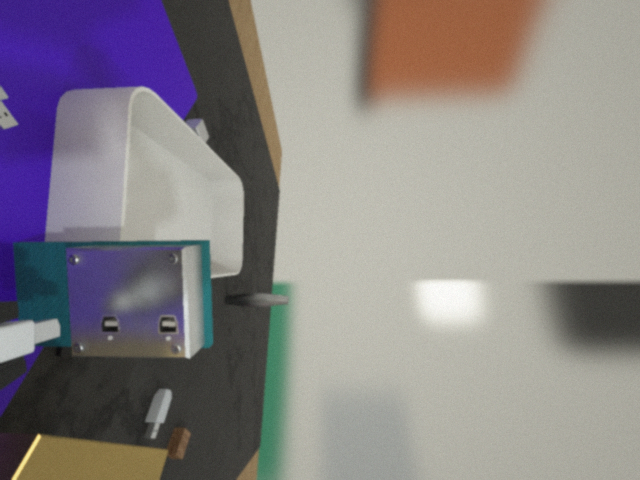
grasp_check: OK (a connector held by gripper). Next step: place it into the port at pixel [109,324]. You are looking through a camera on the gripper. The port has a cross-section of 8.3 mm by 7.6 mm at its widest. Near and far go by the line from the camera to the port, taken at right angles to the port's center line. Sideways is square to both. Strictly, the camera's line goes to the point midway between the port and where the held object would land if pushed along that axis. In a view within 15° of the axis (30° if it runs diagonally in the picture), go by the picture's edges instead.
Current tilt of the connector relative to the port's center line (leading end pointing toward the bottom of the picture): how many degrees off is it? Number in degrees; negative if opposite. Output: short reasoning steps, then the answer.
Leading end at (51, 327)
10 mm back along its center line: (23, 335)
If it were straight, that would be at (23, 338)
The difference has a component of 2.6 px toward the top of the picture
At about 2.61 px/mm, that's 2.6 / 2.61 = 1.0 mm
Its back end leans asin(1.0 / 10) = 6° that way, so its leading end points toward the bottom of the picture
So: +6
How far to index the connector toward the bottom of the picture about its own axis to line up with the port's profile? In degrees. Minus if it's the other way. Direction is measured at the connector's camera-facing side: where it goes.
+4
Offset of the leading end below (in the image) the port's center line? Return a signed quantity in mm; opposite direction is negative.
-8.4
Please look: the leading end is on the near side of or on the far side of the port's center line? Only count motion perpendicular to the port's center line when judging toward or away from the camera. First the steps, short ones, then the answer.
Leading end at (51, 327), port at (109, 324)
Gap along the axis ≈ 14.9 mm
Pushed straight in, it lands at (84, 315)
Its miss has a component of 19.8 px to the far side
Scale that way ≈ 1.95 px/mm
Offset = 19.8 / 1.95 = 10.2 mm
So: Far side
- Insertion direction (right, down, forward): [0.05, -0.05, 1.00]
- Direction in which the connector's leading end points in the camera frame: [0.06, 0.06, 1.00]
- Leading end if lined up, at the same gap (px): (80, 337)
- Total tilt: 6°
